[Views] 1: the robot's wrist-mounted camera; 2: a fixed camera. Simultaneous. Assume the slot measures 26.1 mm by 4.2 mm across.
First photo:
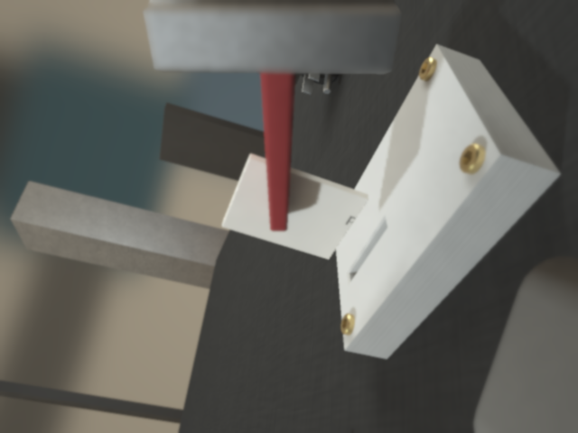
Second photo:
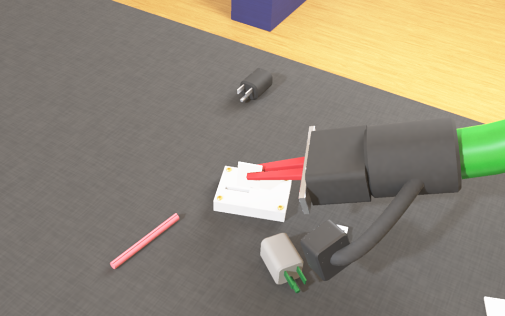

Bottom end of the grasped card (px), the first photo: [347, 228]
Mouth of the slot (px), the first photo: [365, 251]
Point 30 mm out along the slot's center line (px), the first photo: [272, 227]
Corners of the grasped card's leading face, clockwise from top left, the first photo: [368, 194], [369, 199], [329, 259], [328, 254]
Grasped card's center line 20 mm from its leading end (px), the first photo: [278, 206]
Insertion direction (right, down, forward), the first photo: [0.95, 0.25, 0.21]
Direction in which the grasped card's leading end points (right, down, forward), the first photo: [0.93, 0.30, 0.22]
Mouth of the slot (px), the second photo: [237, 189]
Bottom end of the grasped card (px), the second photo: [247, 187]
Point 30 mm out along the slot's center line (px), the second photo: [237, 168]
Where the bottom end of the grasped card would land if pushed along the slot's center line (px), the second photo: [247, 195]
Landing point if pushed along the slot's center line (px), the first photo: [387, 239]
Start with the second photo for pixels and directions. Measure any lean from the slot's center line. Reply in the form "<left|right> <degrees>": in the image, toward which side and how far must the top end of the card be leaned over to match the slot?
left 3.0
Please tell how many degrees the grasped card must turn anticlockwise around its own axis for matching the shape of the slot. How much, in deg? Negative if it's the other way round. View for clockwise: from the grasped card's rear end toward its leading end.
-1.0
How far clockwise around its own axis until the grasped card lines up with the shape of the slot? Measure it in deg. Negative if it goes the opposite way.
+1.0
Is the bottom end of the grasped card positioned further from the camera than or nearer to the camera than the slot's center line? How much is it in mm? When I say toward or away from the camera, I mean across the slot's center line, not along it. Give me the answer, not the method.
8.5 mm nearer
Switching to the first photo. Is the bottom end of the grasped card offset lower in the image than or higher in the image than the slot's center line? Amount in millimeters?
5.1 mm higher
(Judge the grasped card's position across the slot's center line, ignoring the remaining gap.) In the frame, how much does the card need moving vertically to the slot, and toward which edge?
5.1 mm, toward the bottom edge
